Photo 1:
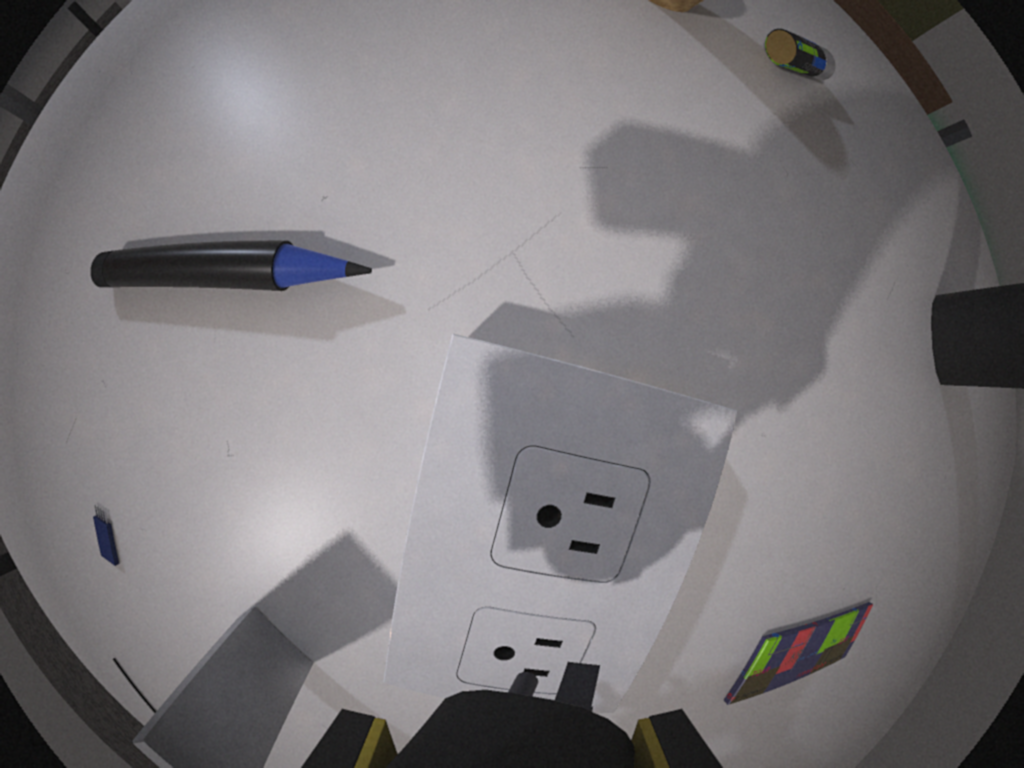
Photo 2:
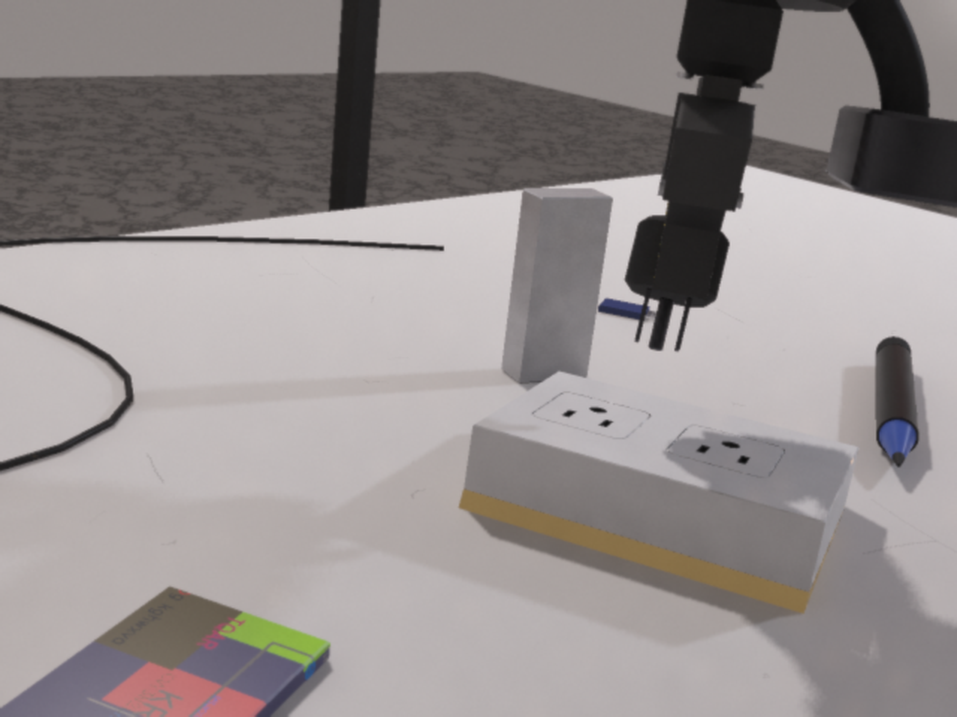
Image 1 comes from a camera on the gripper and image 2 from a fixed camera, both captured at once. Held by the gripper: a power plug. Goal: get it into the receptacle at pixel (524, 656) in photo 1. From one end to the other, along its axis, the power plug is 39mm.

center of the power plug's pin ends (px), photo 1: (556, 683)
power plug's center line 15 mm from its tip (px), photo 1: (536, 733)
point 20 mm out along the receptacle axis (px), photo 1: (530, 706)
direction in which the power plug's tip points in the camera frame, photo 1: [0.32, 0.05, 0.95]
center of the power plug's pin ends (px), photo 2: (655, 347)
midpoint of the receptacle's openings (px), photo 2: (592, 414)
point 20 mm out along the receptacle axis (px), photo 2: (602, 356)
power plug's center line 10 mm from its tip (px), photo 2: (663, 317)
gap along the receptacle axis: 26.8 mm
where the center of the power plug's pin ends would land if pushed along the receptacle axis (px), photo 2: (641, 427)
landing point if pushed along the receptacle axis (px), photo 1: (541, 613)
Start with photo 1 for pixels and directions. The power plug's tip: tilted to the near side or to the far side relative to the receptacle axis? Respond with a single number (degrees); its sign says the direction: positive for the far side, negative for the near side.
6
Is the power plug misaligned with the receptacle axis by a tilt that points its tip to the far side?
yes
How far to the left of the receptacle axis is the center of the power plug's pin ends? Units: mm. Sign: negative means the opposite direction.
-6.3
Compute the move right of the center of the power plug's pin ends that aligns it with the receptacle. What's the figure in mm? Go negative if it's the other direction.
-6.3
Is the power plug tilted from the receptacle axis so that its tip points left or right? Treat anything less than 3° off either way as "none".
right
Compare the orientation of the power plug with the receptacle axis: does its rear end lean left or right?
left
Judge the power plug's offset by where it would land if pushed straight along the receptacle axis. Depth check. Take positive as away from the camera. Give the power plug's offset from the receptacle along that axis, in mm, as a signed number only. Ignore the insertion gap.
-15.4
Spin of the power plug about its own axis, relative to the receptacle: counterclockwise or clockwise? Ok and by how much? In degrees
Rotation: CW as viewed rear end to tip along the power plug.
14° counterclockwise
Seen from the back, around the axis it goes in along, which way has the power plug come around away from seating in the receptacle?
Counterclockwise
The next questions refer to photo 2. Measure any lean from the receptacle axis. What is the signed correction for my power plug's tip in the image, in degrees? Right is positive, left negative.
4°
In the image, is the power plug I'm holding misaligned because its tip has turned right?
No
